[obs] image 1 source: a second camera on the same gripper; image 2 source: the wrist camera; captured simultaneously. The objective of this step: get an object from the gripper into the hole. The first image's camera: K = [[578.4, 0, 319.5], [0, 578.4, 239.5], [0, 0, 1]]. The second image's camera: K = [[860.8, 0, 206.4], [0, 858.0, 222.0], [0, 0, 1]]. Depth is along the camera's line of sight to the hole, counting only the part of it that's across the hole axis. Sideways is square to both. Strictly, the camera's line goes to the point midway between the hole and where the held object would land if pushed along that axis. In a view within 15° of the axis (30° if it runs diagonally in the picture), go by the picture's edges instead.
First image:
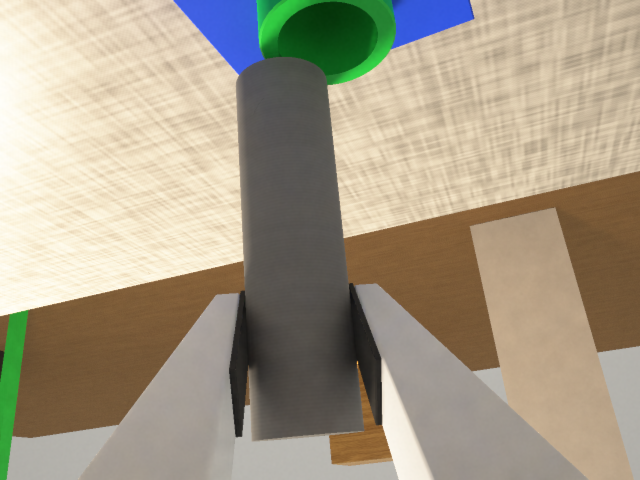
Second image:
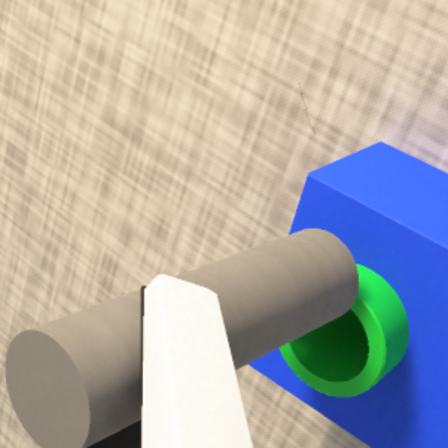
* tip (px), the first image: (281, 85)
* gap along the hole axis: 1.0 mm
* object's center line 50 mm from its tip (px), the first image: (299, 321)
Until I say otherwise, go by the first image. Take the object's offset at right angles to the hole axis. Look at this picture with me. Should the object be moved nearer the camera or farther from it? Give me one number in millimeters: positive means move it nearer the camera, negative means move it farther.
+10.4 mm
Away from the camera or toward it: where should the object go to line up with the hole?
Toward it
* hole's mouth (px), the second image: (326, 338)
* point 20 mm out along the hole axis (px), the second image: (273, 377)
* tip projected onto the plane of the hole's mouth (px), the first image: (281, 82)
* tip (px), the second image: (318, 274)
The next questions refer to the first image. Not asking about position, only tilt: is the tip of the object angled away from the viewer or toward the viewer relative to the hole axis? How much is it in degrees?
toward, 4.9 degrees
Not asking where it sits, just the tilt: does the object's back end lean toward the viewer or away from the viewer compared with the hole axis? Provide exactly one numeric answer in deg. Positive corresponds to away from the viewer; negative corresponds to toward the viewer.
+4.9
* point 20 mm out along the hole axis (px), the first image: (338, 126)
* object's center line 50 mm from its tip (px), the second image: (142, 350)
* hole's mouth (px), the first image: (327, 41)
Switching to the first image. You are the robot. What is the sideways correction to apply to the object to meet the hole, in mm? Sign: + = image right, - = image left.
+10.1 mm
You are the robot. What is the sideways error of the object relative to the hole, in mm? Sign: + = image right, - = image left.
-10.1 mm
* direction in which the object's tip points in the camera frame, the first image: [-0.09, -0.94, 0.33]
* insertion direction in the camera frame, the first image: [-0.09, -0.91, 0.41]
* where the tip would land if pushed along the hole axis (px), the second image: (320, 272)
